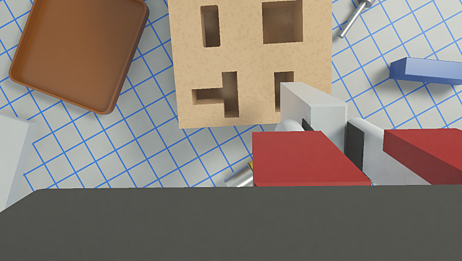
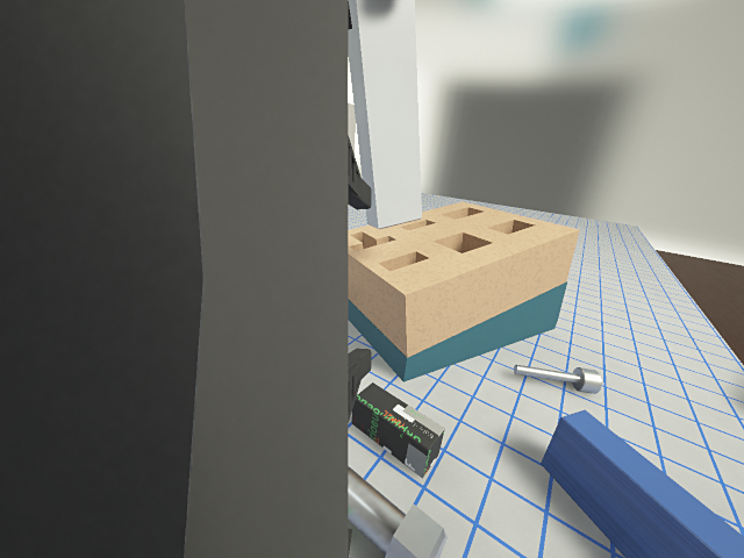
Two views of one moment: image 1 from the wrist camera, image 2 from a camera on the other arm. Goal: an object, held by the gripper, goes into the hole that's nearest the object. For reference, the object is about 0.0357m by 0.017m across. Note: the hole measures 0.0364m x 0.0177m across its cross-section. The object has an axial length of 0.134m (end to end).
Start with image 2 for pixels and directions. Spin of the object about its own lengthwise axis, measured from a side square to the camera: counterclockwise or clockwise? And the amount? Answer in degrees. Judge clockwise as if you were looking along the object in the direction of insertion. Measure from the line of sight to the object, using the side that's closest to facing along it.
counterclockwise, 30 degrees
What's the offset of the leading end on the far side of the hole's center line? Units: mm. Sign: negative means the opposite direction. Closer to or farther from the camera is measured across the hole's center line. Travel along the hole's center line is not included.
-3.6
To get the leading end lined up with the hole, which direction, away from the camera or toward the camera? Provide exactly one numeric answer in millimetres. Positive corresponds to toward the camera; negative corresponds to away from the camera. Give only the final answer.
-3.6
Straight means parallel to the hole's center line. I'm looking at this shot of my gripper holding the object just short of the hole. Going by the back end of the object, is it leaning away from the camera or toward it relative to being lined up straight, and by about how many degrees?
Away from the camera, 3°
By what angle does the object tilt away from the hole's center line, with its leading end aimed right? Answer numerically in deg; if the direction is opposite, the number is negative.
2
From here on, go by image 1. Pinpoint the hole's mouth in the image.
(284, 91)
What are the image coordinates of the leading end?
(290, 103)
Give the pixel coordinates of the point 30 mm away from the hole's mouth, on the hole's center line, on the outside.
(290, 95)
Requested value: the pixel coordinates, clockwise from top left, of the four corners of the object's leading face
(281, 83), (299, 83), (299, 123), (281, 124)
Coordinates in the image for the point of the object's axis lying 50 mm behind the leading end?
(299, 113)
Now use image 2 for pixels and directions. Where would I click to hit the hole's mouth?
(403, 260)
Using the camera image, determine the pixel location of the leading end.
(394, 222)
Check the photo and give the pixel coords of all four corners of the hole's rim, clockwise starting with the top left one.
(378, 263), (416, 251), (429, 258), (390, 271)
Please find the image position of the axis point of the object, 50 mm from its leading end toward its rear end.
(389, 147)
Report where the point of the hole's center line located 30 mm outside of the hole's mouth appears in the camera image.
(402, 223)
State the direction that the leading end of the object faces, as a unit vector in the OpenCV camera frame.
[0.10, 0.90, 0.42]
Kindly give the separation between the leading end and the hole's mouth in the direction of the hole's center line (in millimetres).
32.2 mm
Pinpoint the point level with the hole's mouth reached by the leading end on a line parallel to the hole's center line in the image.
(396, 263)
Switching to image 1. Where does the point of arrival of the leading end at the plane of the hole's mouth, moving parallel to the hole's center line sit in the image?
(284, 99)
